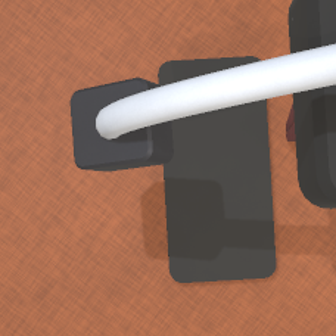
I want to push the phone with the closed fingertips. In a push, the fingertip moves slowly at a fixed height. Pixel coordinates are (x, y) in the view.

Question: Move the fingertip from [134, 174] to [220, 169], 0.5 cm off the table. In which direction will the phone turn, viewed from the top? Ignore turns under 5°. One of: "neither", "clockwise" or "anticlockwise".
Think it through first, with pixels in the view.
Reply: In the view, it goes mostly right.
The center of mass is at [216, 169].
The push's line passes through the center of mass.
Pushing right, through the center of mass, slides it with almost no turn.
Answer: neither
